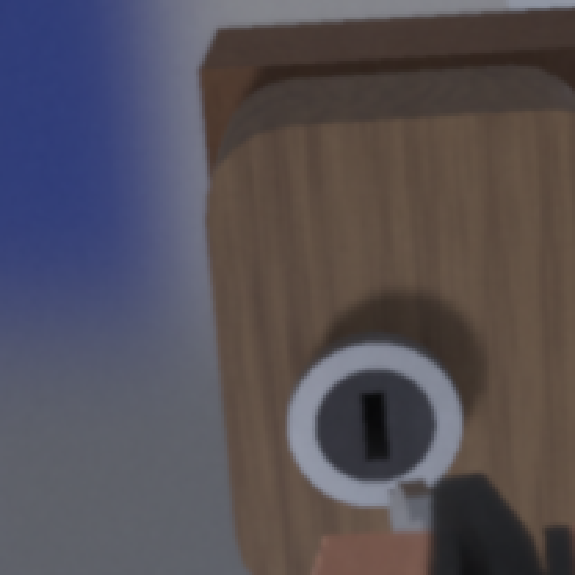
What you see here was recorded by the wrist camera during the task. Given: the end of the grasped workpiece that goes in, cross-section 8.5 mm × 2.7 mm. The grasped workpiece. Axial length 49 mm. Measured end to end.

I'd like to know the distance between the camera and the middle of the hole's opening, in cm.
20.1 cm

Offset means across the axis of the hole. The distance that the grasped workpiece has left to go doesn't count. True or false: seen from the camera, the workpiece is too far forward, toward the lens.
True

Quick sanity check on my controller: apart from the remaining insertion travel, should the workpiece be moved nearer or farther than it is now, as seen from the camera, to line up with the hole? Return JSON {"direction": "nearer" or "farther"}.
{"direction": "farther"}

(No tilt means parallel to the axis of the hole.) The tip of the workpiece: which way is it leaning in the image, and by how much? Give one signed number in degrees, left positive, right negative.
9°

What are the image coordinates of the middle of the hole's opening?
[375, 426]

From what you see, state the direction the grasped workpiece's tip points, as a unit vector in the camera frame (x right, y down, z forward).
[-0.25, -0.20, 0.95]

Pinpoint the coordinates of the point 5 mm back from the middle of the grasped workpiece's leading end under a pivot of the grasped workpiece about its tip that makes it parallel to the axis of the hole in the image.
[404, 519]

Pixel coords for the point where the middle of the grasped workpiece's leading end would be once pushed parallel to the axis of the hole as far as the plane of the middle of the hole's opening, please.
[389, 401]

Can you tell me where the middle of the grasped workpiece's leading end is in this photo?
[401, 499]

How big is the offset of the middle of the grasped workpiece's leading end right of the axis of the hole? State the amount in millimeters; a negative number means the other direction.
1.9

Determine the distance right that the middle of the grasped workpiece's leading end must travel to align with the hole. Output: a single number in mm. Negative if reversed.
-1.9

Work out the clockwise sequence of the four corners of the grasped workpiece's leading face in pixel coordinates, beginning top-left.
[387, 489], [414, 485], [415, 509], [389, 513]

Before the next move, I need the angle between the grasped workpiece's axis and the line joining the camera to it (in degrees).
22 deg

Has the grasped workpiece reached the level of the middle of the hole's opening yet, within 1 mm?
no

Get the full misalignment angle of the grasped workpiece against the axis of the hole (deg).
9 deg
